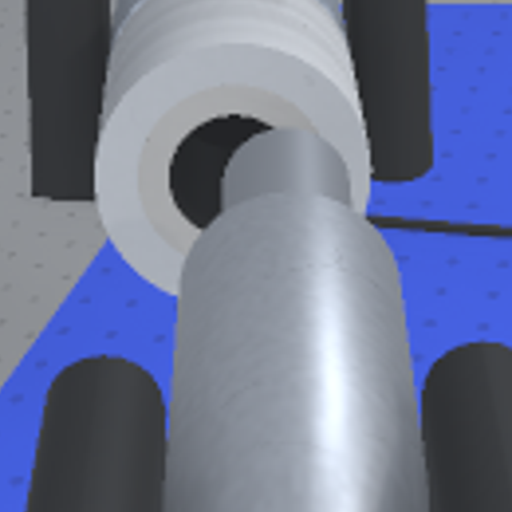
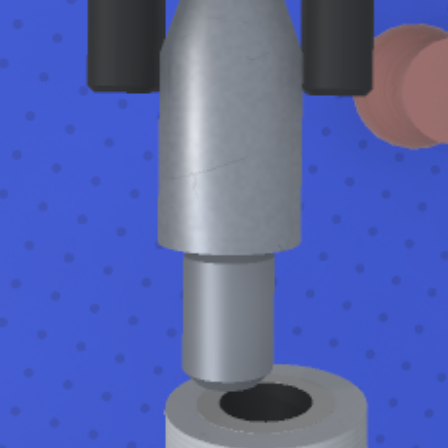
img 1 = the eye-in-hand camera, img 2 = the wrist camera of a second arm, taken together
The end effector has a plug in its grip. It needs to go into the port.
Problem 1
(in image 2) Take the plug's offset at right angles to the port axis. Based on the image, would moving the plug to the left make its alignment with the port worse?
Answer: Yes

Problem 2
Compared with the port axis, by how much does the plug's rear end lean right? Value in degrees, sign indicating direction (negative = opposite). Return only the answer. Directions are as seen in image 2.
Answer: 2

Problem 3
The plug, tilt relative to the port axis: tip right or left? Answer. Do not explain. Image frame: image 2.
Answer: left

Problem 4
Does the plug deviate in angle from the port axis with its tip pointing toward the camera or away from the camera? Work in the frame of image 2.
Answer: toward

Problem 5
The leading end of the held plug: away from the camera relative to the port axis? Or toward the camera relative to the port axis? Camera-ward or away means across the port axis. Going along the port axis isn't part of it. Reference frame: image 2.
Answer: toward

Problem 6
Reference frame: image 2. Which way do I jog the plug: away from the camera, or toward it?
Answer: away
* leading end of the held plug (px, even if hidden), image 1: x=286, y=176
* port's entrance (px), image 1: x=233, y=176
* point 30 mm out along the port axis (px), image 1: x=242, y=438
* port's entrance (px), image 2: x=265, y=401
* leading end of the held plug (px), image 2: x=227, y=379
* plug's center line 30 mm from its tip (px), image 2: x=231, y=81
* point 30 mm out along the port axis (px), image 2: x=260, y=108
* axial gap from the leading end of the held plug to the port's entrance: 3 mm
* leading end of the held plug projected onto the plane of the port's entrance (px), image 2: x=228, y=407
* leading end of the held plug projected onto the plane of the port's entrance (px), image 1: x=284, y=157

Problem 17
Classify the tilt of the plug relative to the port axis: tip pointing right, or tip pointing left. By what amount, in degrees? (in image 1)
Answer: right, 2 degrees
